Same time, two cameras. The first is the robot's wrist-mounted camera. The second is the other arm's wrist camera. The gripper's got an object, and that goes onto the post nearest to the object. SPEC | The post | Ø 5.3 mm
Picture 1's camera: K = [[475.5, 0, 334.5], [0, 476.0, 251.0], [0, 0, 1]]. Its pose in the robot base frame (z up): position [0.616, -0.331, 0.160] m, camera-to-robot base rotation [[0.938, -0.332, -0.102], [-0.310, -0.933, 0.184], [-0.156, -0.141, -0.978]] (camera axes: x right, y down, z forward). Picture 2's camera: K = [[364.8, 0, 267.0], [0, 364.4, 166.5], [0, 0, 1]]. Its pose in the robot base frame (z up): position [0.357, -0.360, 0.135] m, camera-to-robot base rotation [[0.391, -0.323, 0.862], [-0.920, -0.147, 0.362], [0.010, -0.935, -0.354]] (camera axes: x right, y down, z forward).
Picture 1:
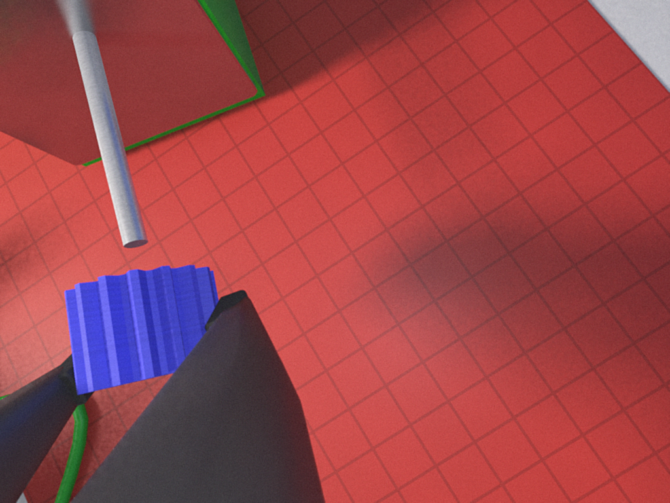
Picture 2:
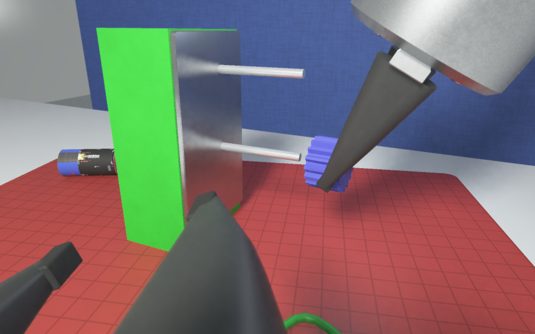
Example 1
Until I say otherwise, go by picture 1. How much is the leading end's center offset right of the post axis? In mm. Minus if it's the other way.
-0.6

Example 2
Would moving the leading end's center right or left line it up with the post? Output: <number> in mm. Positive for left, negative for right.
-0.6

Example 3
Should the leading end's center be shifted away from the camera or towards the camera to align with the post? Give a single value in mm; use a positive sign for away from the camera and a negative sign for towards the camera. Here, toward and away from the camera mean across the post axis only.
-1.0

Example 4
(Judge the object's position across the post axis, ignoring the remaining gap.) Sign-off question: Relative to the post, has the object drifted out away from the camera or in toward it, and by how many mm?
Out away from the camera, 1.0 mm

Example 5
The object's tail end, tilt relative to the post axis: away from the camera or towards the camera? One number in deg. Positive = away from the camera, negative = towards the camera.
2

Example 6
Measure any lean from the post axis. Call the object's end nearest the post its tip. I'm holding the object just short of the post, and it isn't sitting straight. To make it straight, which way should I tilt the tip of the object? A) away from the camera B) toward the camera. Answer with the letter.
A

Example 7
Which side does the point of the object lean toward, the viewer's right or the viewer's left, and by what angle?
The viewer's right, 5°

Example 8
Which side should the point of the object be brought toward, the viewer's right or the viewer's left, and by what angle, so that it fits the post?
The viewer's left, 5°

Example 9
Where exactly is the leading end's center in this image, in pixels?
(143, 283)

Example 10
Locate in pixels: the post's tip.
(136, 243)

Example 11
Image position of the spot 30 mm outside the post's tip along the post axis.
(168, 372)

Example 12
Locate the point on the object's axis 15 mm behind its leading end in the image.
(153, 349)

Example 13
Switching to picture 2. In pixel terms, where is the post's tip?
(300, 157)

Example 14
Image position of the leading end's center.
(313, 160)

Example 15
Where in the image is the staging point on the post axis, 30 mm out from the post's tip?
(348, 164)

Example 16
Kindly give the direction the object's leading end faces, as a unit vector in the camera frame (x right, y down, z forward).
[-0.88, -0.17, 0.44]

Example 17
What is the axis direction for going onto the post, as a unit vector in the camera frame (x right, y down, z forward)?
[-0.92, -0.15, 0.36]

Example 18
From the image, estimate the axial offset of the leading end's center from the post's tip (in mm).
9.1

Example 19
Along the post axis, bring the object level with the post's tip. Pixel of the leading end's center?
(299, 158)

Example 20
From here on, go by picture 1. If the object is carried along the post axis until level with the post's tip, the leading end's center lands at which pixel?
(133, 245)

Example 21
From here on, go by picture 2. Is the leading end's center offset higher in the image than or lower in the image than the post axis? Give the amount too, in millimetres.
0.9 mm lower

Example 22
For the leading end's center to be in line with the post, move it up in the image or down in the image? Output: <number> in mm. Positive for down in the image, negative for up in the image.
-0.9
